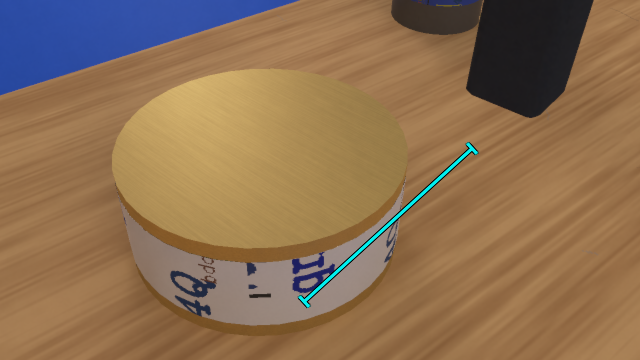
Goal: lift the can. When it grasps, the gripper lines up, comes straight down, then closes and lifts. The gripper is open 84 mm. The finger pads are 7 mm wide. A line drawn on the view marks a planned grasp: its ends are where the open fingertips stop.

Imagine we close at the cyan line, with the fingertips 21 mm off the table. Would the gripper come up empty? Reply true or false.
true

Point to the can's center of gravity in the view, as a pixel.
[264, 187]
